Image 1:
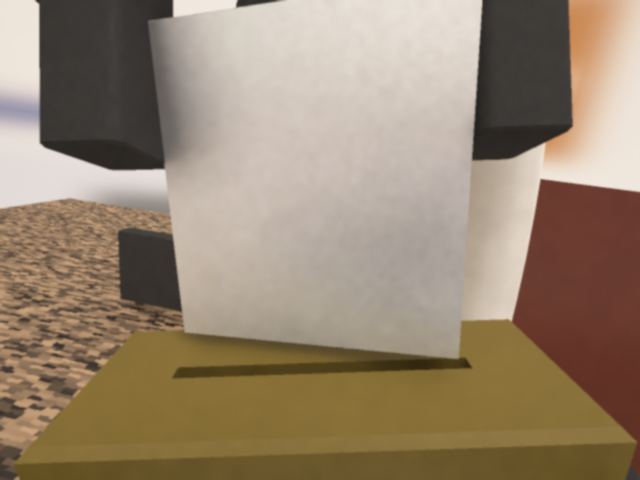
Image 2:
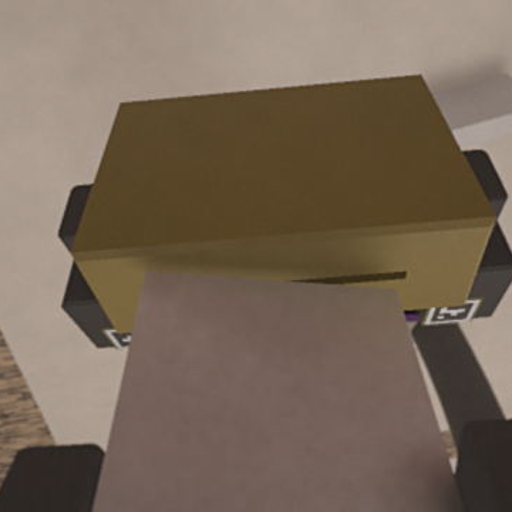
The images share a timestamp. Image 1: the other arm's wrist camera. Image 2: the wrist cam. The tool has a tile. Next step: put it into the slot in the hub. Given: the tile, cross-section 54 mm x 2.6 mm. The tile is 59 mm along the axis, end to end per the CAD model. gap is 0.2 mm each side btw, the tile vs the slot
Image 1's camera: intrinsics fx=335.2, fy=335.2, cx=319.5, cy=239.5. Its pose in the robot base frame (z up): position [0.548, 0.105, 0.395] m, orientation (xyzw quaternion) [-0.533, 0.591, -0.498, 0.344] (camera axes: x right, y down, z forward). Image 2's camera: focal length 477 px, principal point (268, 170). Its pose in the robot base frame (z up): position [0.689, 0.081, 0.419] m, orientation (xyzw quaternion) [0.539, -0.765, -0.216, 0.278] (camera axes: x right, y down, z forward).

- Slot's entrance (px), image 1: (322, 367)
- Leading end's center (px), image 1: (310, 341)
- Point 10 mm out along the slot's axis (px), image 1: (320, 320)
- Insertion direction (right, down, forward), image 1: [0.03, 0.95, 0.30]
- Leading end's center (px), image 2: (274, 283)
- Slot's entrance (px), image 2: (284, 285)
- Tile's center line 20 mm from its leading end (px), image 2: (279, 371)
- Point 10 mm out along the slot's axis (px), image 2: (287, 325)
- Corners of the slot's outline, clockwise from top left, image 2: (162, 291), (407, 270), (405, 278), (166, 298)
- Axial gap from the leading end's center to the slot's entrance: 3 mm
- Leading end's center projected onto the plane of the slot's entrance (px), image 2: (273, 273)
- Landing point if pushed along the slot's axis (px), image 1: (310, 352)
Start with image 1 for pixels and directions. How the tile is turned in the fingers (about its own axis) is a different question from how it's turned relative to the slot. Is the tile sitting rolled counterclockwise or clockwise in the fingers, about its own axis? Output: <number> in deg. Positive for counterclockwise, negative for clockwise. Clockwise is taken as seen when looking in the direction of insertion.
-11
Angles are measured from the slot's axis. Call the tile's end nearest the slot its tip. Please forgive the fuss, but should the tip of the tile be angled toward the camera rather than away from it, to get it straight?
No
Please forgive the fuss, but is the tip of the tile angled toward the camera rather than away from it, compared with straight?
Yes
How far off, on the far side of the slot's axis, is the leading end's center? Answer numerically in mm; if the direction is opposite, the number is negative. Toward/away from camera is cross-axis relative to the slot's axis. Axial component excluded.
5
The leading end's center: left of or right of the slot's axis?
Left
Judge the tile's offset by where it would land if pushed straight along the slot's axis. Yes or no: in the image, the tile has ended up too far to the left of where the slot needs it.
Yes
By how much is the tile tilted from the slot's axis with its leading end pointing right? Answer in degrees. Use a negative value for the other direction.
0
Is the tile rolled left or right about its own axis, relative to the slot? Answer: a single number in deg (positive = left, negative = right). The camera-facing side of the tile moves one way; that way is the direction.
14
